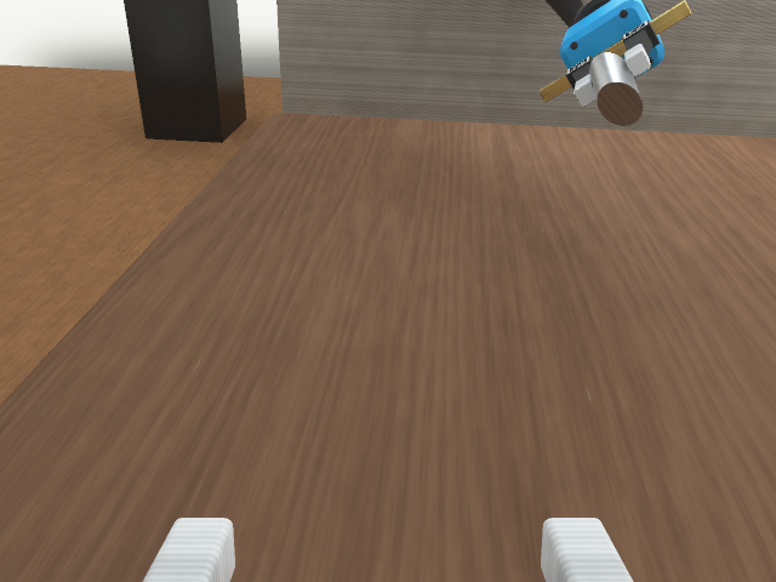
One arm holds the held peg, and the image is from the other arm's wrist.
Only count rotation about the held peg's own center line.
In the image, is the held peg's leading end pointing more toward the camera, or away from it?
toward
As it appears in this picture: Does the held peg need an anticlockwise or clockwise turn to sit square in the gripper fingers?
clockwise
